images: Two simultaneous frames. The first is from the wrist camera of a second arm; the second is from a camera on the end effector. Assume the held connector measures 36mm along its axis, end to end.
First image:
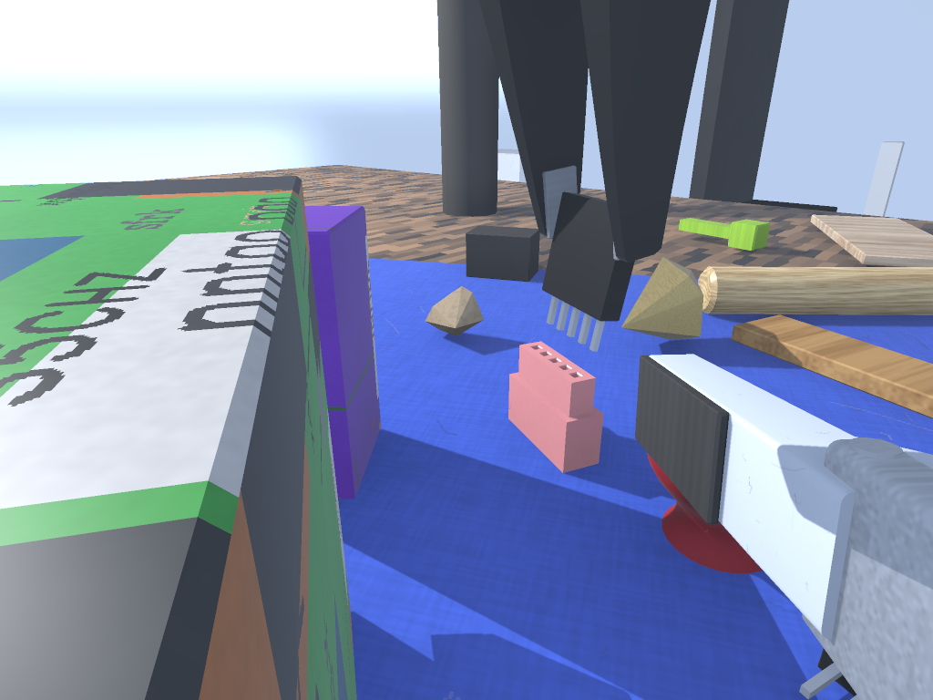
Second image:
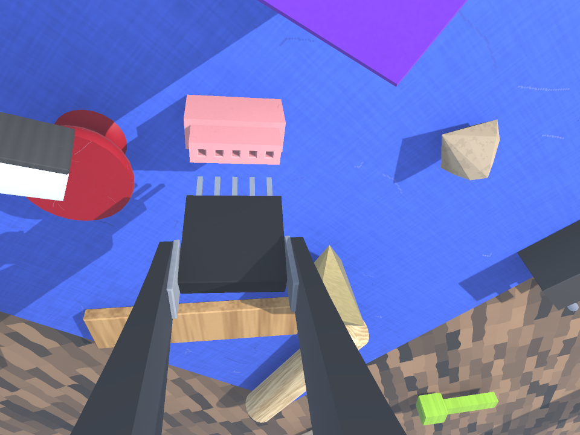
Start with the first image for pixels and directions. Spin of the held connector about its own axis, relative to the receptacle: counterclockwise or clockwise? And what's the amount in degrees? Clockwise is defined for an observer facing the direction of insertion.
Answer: 2 degrees counterclockwise
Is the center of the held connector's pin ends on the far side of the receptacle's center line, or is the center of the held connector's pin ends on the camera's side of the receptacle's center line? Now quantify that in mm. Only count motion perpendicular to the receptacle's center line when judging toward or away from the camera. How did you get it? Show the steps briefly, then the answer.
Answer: The first image: tip at (570, 336), receptacle at (555, 360)
The second image: tip at (235, 178), receptacle at (235, 154)
Let g be the gap along the axis, d the offset away from the first image's camera, and s the offset to the right in the first image
s ≈ 3.7 mm
In the first image it looks 6.8 mm out along the axis: 0.92 g + 0.4 d - 0.01 s = 6.8
In the second image it looks -0.5 mm across the axis (right is positive): 0.8 d - 0.59 s = -0.5
Solving: g = 6.5 mm, d = 2.1 mm
=> 2.1 mm to the far side
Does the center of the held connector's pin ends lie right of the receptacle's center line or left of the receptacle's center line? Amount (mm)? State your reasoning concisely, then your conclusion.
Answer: Tip at (570, 336), receptacle at (555, 360)
Gap along the axis ≈ 6.5 mm
Pushed straight in, it lands at (568, 358)
Its miss has a component of 13.7 px right
Scale that way ≈ 3.7 px/mm
Offset = 13.7 / 3.7 = 3.7 mm
=> 3.7 mm right
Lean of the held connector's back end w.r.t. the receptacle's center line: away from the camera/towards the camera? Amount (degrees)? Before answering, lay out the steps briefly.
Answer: Tip at (570, 336)
30 mm back along its center line: (596, 225)
If it were straight, that would be at (578, 224)
The difference has a component of 1.6 px away from the camera
At about 0.73 px/mm, that's 1.6 / 0.73 = 2.2 mm
Its back end leans asin(2.2 / 30) = 4° that way, so its tip points towards the camera
=> 4 degrees away
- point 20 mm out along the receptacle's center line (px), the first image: (559, 289)
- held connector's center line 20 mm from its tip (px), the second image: (234, 233)
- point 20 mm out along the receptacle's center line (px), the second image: (237, 197)
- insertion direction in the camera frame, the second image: [-0.11, -0.69, 0.72]
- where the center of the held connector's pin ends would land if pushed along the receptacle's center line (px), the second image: (234, 165)
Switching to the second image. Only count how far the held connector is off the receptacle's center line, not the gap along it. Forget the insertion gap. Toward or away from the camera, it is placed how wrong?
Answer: Too far away from the camera
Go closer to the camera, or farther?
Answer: Closer.
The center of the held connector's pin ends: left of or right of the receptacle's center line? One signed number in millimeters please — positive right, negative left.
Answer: -0.4
